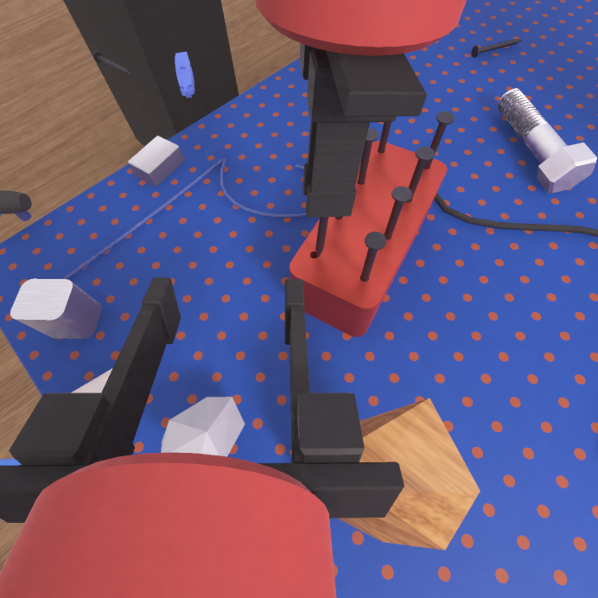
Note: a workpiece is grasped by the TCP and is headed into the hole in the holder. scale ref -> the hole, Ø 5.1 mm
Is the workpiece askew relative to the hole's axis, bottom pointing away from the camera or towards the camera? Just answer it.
Towards

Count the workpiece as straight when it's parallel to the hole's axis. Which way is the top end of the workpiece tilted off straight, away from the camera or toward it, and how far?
Away from the camera, 7 degrees

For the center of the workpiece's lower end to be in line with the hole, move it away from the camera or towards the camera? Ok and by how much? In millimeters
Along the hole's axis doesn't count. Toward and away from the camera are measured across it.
2 mm away

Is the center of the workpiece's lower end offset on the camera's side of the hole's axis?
Yes
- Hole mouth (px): (314, 255)
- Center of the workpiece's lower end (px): (318, 257)
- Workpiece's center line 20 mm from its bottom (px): (321, 233)
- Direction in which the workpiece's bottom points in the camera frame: [-0.04, 0.54, 0.84]
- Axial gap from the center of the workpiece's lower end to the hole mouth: 0 mm
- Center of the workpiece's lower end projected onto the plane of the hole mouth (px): (318, 257)
